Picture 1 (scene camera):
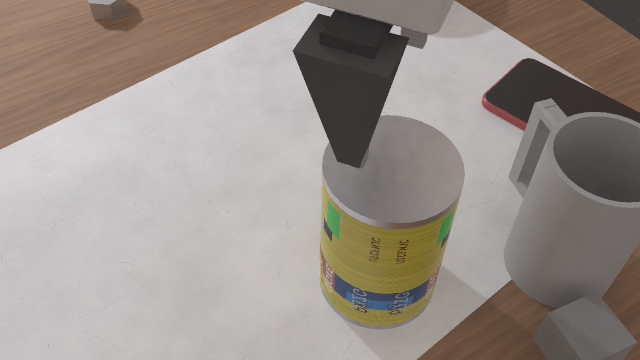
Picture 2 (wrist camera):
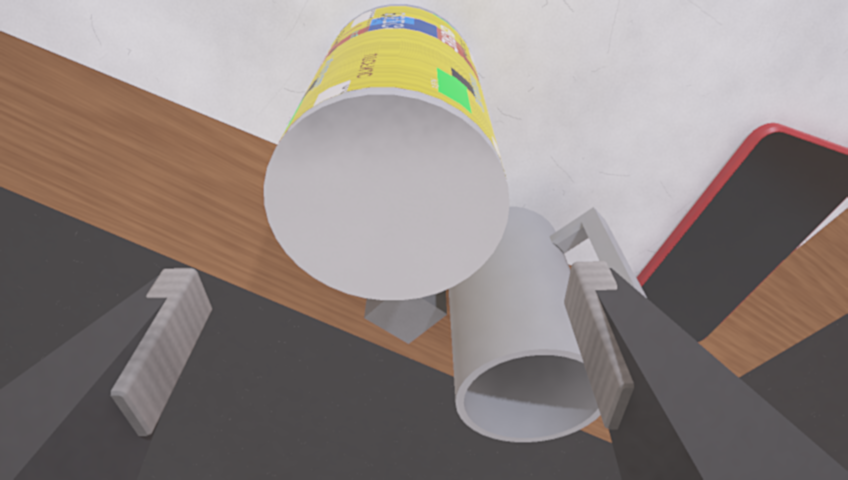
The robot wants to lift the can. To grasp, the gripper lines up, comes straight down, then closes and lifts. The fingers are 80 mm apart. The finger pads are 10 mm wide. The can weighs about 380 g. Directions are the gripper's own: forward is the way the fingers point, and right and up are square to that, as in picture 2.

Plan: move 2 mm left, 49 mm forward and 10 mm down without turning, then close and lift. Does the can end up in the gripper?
Yes

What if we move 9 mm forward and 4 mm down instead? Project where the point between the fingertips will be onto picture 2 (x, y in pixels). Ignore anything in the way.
[388, 271]

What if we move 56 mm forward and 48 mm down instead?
[403, 278]
